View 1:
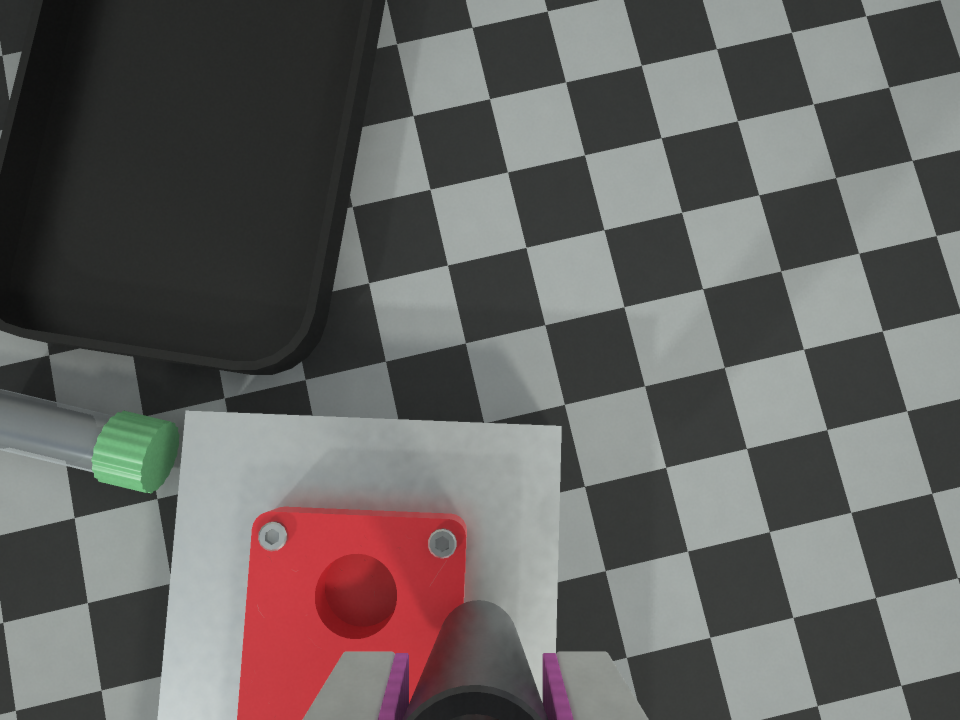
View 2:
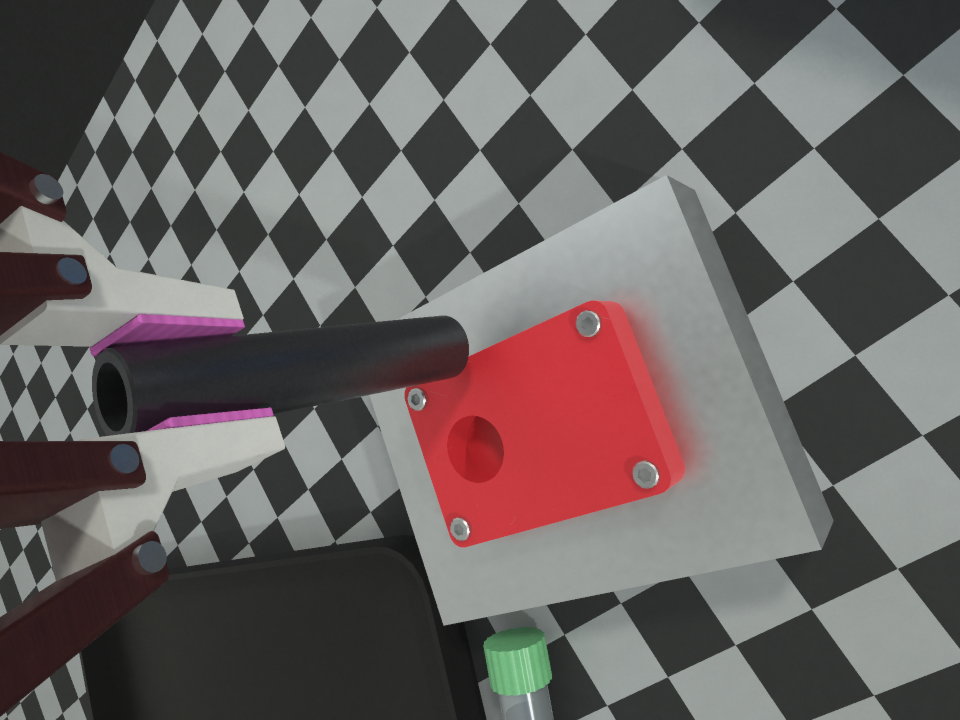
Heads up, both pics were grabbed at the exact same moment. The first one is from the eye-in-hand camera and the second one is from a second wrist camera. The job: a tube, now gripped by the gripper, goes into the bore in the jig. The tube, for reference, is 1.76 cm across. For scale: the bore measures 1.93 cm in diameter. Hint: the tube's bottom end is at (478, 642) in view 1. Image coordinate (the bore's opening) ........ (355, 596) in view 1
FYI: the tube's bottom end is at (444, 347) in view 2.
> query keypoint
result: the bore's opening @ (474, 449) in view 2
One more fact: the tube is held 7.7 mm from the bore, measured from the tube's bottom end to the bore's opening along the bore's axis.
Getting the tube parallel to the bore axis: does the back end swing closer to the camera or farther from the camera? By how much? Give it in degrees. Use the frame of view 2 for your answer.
Closer, 7°
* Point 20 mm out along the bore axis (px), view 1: (338, 618)
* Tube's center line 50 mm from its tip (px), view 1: (477, 694)
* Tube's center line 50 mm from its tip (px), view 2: (292, 369)
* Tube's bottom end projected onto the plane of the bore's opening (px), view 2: (460, 345)
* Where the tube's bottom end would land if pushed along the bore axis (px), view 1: (478, 632)
